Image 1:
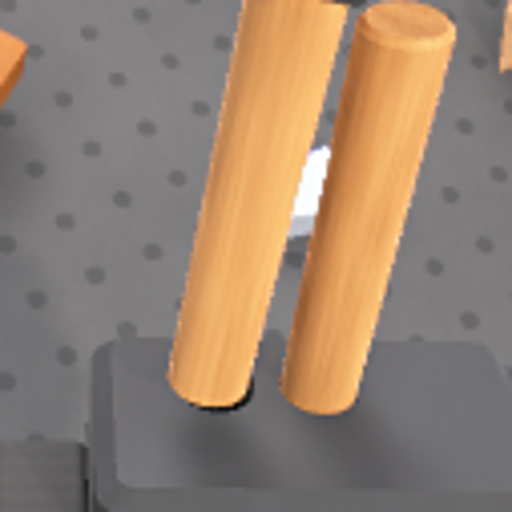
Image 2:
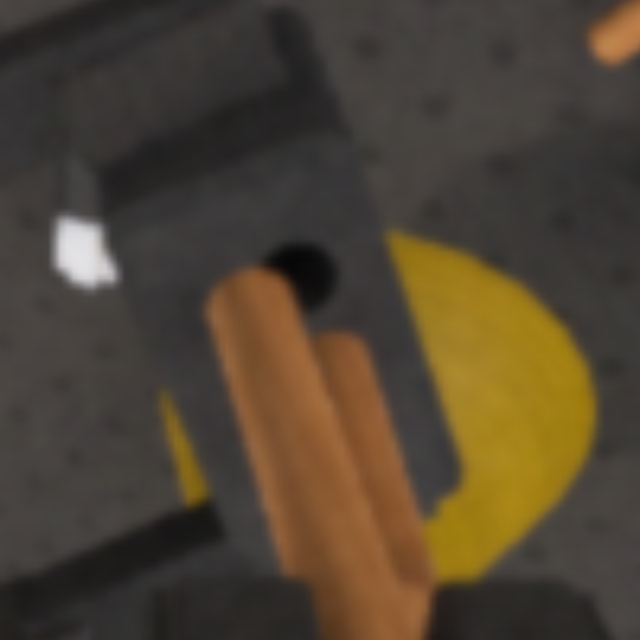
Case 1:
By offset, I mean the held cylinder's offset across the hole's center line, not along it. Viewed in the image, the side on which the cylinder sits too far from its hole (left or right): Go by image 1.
Left
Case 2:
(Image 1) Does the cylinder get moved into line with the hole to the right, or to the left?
right
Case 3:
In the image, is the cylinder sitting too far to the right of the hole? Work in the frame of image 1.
No
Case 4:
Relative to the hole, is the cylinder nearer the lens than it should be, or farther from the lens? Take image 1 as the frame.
Nearer
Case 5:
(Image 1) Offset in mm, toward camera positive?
4.6 mm
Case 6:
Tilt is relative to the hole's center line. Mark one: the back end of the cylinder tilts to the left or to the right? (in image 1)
right
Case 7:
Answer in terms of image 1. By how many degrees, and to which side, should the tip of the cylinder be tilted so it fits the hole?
4° to the right
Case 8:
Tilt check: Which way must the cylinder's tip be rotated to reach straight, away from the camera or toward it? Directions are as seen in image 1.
The tip must be rotated 3° away from the camera.
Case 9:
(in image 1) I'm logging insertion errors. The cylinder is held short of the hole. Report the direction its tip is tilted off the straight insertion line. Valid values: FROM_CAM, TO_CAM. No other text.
TO_CAM
